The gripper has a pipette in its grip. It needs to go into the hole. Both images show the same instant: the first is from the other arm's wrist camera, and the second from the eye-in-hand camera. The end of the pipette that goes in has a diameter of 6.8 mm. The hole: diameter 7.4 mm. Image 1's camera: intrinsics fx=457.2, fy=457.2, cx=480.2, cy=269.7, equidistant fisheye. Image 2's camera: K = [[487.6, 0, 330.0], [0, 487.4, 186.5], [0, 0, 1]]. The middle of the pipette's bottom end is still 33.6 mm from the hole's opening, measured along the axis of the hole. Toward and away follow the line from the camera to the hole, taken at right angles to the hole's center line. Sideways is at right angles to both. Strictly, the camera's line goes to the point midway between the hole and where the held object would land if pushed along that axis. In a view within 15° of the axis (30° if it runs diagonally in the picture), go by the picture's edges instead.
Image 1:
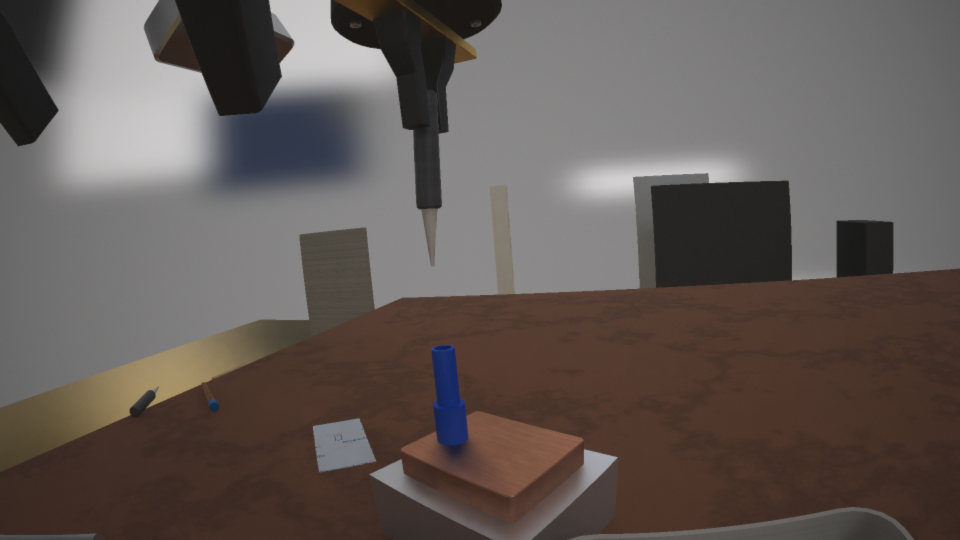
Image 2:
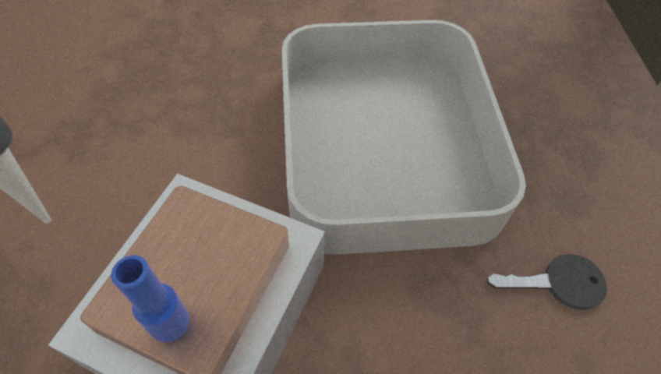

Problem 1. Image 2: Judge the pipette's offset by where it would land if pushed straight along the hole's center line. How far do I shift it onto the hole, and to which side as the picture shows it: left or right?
6.5 mm to the right
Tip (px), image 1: [432, 266]
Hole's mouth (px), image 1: [442, 347]
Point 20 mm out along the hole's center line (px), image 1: [438, 300]
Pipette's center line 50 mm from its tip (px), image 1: [426, 147]
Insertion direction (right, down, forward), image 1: [0.08, 0.99, 0.11]
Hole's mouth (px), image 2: [129, 270]
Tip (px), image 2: [47, 220]
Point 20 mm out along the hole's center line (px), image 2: [102, 236]
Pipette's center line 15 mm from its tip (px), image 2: [10, 178]
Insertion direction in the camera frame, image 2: [-0.02, 0.56, 0.83]
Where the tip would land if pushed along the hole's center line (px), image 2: [105, 283]
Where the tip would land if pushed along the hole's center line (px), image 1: [440, 343]
